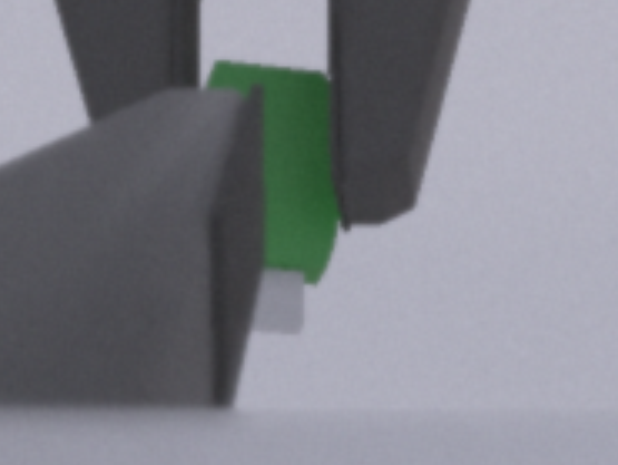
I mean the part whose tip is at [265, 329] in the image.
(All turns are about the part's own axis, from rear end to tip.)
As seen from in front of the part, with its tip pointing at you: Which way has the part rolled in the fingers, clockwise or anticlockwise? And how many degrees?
19 degrees clockwise

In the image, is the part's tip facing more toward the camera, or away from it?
toward

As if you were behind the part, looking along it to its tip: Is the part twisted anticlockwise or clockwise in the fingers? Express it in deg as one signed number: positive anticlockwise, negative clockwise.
19

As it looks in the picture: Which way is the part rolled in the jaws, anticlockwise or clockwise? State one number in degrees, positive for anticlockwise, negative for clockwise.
-19

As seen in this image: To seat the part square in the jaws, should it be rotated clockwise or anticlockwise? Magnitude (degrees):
19 degrees anticlockwise
